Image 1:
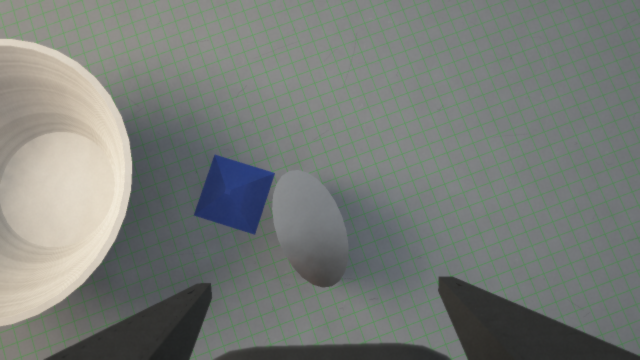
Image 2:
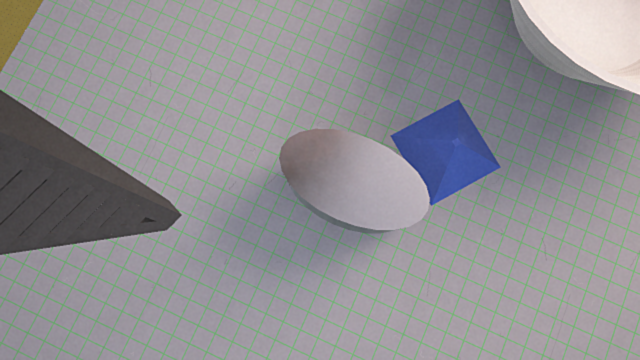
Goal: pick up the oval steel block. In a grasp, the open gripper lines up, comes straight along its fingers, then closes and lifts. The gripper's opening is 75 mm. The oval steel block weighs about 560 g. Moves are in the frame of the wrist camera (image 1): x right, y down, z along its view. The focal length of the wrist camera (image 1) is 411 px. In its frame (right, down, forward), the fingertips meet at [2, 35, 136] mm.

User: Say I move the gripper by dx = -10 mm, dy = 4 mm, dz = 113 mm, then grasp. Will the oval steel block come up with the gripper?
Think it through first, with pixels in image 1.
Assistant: Open fingertips: [243, 246] and [367, 242]
Their height above the table: 5 mm
Way in: clear.
The fingers overlap it by 38 mm from their tips.
Width at the pads: 34 mm
Once gripped, the pads press on it about 10° from head-on.
Weight: about 560 g
Center of mass: [311, 227]
The pads can hold that.
Answer: Yes.

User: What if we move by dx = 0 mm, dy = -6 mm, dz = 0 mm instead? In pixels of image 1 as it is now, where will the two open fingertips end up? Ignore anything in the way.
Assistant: [211, 272] and [438, 265]

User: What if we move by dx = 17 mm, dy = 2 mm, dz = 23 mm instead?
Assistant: [272, 278] and [466, 272]

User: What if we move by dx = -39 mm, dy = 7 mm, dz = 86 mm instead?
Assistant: [180, 260] and [319, 256]

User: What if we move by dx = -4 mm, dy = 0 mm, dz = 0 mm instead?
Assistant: [198, 290] and [424, 283]

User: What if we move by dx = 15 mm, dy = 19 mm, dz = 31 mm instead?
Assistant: [268, 316] and [453, 311]
